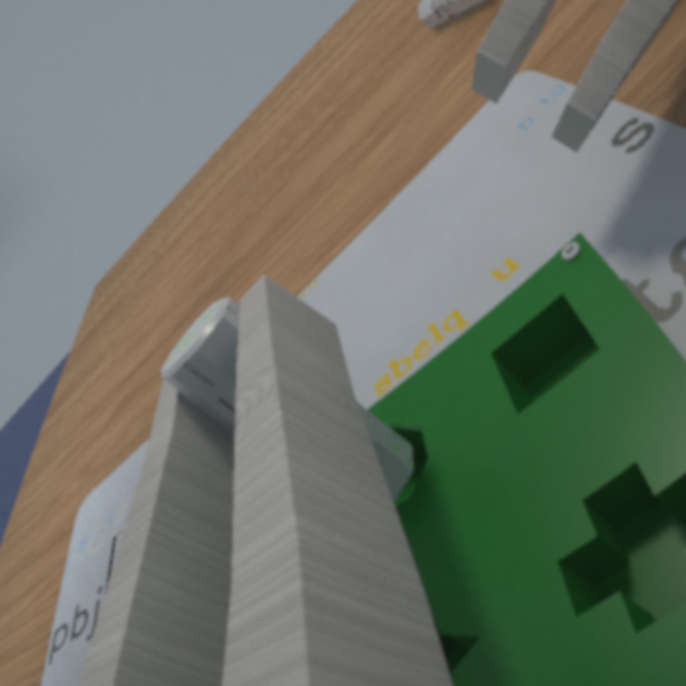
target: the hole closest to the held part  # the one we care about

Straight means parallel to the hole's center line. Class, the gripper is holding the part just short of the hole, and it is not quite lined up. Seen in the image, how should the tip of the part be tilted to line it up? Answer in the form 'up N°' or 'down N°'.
up 3°
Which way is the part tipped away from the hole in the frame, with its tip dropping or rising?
dropping
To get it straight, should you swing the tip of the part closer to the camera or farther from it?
farther
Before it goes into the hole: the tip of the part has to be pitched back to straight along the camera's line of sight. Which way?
Away from the lens
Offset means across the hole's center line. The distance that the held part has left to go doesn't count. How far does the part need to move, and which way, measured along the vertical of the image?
3.7 mm toward the top
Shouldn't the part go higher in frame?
Yes
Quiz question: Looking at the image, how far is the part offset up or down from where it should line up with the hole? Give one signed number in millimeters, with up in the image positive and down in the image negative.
-3.7 mm
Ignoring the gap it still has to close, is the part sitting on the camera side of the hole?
Yes
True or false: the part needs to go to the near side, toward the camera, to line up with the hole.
False
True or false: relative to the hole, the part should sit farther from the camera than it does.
True
